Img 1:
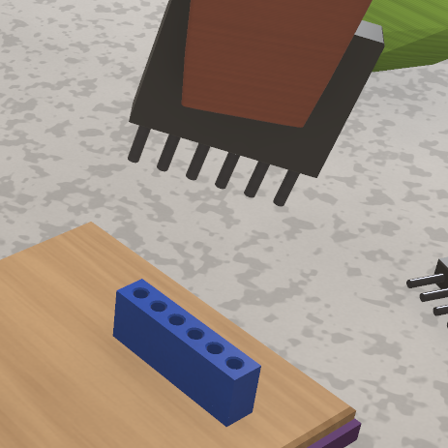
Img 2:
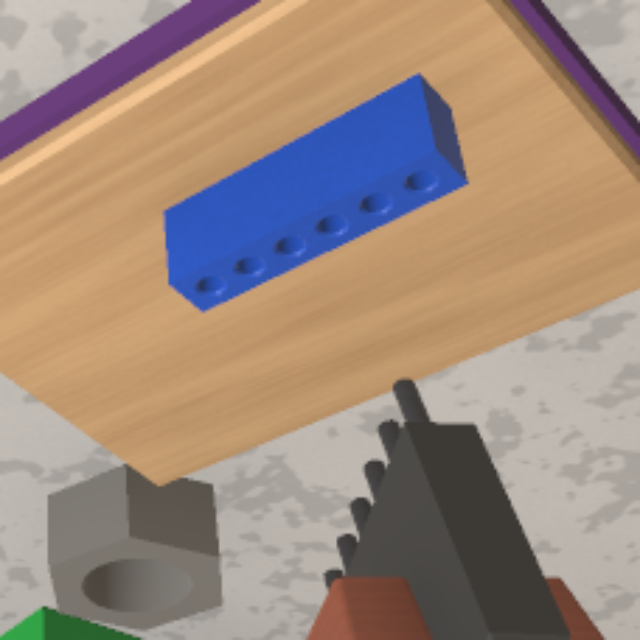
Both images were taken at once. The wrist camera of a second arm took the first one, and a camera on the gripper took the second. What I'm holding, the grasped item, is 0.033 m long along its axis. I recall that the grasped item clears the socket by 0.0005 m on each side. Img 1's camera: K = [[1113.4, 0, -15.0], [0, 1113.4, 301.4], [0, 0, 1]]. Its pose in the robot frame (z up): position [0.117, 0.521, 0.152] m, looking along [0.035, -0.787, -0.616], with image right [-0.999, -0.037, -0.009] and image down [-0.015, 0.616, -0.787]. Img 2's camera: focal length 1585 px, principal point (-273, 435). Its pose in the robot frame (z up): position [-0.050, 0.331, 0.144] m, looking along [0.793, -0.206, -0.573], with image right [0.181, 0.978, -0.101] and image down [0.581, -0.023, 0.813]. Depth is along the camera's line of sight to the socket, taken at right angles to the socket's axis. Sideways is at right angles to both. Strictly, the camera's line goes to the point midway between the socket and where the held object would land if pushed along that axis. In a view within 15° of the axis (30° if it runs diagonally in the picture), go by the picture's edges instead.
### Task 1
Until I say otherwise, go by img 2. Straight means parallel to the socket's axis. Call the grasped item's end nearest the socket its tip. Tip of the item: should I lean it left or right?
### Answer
Right.

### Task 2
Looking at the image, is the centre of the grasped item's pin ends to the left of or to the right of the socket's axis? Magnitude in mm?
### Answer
1.6 mm right

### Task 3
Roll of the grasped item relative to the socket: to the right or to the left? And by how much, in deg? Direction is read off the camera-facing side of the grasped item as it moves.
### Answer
43 degrees left

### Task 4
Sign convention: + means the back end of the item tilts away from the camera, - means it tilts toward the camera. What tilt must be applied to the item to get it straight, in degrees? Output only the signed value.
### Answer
+11
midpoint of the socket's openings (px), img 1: (185, 326)
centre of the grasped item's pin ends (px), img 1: (205, 180)
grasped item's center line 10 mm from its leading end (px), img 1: (226, 132)
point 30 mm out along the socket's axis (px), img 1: (203, 190)
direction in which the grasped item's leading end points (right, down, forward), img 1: [-0.20, 0.71, 0.67]
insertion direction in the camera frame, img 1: [0.01, 0.79, 0.62]
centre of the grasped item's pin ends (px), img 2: (366, 486)
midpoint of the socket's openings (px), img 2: (311, 236)
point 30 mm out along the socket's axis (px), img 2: (344, 460)
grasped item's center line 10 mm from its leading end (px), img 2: (393, 559)
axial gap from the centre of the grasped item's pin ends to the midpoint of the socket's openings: 32.9 mm
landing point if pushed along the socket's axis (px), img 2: (327, 237)
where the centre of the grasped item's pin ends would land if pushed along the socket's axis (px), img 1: (185, 332)

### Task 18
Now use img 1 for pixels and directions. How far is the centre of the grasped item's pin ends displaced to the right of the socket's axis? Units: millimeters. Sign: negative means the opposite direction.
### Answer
0.2
